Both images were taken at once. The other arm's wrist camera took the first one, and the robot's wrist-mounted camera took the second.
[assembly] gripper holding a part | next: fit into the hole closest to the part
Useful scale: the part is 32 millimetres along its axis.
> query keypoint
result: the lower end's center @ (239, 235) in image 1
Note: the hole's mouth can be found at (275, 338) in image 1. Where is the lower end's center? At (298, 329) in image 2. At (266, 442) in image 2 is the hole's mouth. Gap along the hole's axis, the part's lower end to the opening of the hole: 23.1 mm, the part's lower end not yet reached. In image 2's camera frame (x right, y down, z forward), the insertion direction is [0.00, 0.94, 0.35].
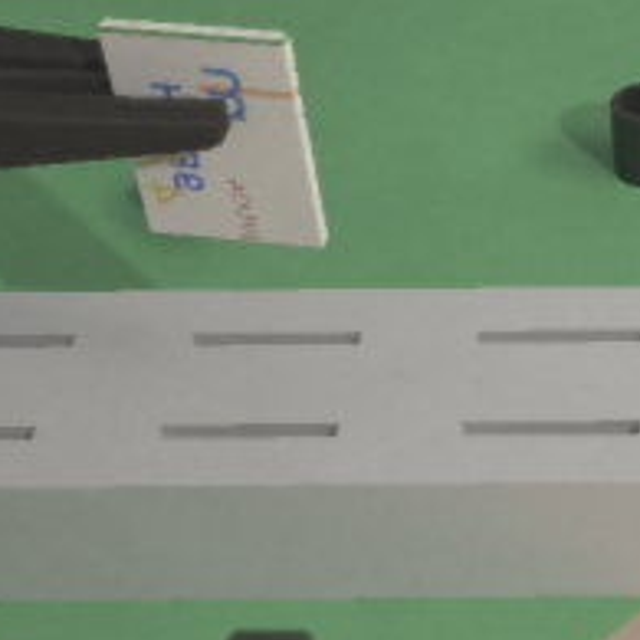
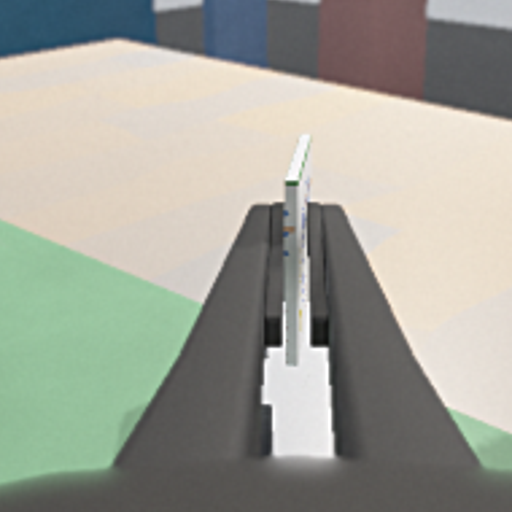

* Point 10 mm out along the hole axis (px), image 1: (262, 284)
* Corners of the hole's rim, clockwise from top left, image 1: (191, 333), (362, 332), (359, 344), (187, 345)
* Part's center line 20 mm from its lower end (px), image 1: (210, 110)
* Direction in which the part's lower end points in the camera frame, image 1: [0.01, 0.78, 0.63]
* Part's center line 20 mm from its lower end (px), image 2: (298, 224)
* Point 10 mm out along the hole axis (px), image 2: (265, 396)
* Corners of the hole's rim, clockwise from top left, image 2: (257, 403), (271, 403), (275, 487), (260, 488)
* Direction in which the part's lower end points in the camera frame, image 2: [0.00, 0.94, 0.35]
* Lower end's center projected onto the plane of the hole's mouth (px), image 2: (298, 440)
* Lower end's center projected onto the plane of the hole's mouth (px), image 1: (268, 366)

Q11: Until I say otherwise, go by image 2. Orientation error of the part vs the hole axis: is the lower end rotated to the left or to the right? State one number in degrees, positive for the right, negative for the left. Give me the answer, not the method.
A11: 0

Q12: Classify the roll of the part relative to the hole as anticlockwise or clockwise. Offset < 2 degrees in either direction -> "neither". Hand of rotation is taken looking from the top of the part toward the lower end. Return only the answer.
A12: Clockwise

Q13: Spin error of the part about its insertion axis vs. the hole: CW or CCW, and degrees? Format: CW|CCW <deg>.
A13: CW 9

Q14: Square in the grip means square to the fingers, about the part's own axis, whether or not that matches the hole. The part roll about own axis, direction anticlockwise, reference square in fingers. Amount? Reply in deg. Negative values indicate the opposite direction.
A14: -6

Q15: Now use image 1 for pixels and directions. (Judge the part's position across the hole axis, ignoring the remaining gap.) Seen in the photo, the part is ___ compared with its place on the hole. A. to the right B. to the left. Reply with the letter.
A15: B
